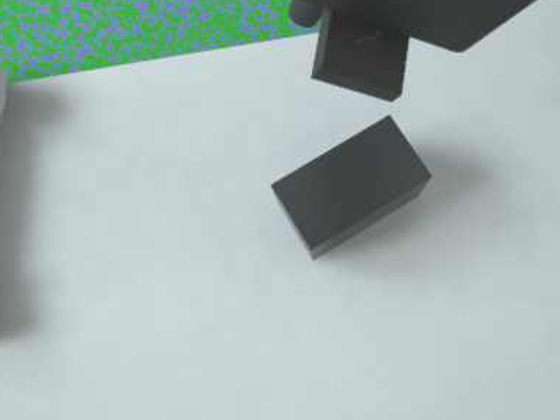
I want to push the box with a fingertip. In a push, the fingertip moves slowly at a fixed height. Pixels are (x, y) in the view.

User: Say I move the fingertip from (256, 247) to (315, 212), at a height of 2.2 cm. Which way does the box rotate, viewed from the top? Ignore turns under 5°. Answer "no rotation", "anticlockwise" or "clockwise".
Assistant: no rotation
